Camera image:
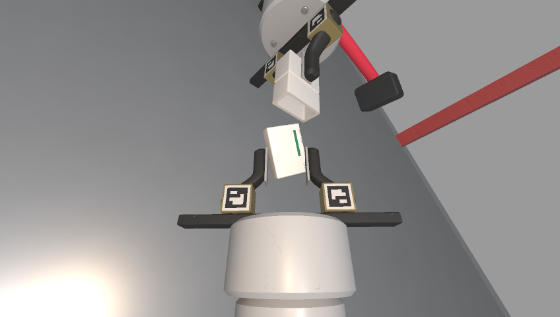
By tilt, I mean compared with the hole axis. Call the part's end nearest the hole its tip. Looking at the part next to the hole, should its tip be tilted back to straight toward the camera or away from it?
Its tip should be tilted back away from the camera.

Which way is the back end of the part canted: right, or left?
It's canted right.

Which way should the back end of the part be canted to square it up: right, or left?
It should be canted left.

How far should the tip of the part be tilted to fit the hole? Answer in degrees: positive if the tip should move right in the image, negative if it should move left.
+15°

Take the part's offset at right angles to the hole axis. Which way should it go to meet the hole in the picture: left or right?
Right

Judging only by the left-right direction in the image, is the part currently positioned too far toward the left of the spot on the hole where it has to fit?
Yes

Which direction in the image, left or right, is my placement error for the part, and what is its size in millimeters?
Left, 9.7 mm

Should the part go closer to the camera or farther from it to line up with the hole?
Closer

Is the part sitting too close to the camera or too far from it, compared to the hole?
Too far
